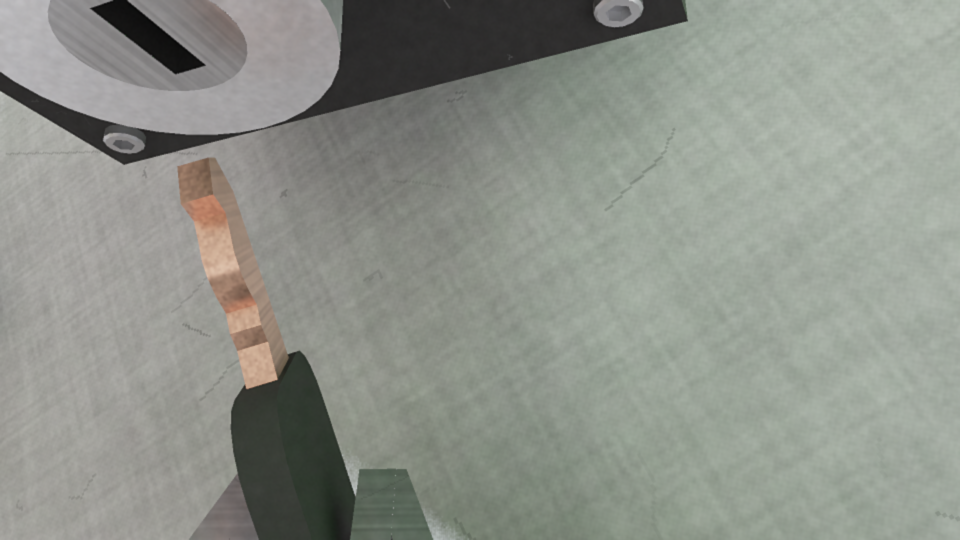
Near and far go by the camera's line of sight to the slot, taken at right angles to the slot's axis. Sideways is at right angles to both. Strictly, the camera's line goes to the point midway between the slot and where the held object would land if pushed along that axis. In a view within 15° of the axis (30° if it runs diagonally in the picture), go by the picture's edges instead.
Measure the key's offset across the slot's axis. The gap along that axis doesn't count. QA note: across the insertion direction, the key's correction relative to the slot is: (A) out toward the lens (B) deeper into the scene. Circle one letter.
A

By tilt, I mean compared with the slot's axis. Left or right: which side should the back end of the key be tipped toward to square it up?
Left

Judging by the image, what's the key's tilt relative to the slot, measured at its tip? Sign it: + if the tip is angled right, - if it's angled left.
-26°

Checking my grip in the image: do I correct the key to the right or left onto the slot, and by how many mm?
Left, 5 mm

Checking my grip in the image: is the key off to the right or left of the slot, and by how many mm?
Right, 5 mm

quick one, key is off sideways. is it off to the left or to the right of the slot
to the right

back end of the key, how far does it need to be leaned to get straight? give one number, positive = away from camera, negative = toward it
-23°

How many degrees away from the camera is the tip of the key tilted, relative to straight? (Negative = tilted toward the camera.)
-23°

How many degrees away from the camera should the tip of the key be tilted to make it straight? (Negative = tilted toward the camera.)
23°
